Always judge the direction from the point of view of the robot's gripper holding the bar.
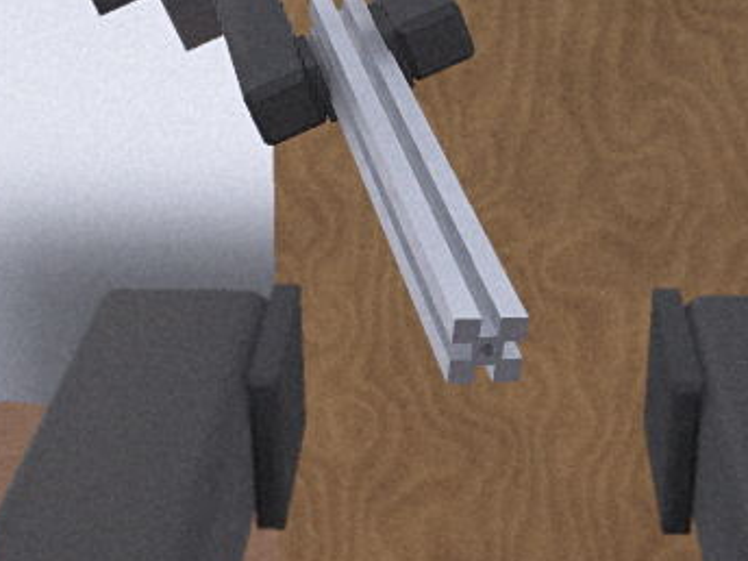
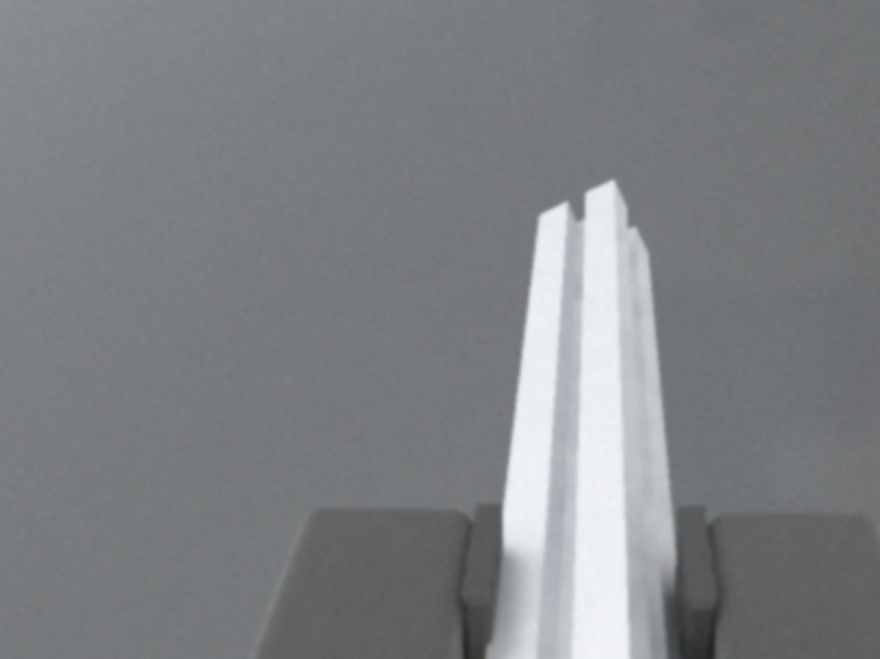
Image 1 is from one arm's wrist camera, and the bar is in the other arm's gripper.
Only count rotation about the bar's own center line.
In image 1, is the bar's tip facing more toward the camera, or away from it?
Toward

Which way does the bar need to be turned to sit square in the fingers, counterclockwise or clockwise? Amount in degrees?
26° clockwise
